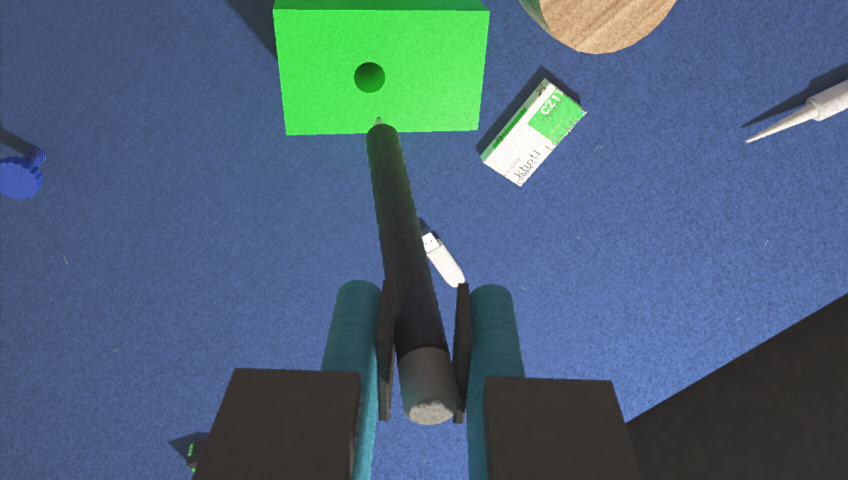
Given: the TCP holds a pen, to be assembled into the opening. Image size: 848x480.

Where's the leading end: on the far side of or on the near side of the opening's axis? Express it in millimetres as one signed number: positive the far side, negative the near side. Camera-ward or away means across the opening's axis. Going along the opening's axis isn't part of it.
3

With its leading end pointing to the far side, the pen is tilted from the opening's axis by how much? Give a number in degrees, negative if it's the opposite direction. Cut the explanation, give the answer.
-4

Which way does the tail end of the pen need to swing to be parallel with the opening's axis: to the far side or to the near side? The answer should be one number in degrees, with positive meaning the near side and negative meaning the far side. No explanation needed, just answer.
4

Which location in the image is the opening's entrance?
(369, 77)

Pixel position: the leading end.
(378, 117)

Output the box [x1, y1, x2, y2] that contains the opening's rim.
[353, 61, 385, 93]

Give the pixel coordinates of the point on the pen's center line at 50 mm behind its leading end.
(394, 204)

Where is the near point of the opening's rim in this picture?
(366, 62)

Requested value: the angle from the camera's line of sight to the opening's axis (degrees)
20°

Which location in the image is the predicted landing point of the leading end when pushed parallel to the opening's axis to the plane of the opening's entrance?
(371, 86)
